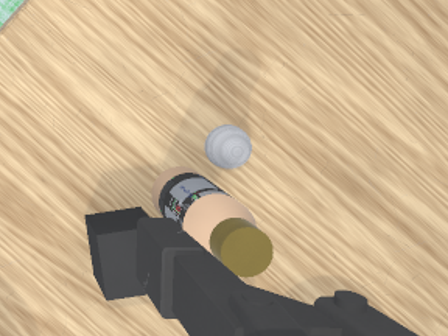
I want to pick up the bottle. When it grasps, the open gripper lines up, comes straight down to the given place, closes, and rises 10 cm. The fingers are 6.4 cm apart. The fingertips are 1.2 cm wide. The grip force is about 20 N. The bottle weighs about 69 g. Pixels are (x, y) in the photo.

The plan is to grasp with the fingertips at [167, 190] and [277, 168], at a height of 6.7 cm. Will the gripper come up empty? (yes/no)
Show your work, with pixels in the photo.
Way in: clear.
Between the pads: nothing. They close 0.7 cm to the side of it.
Answer: yes
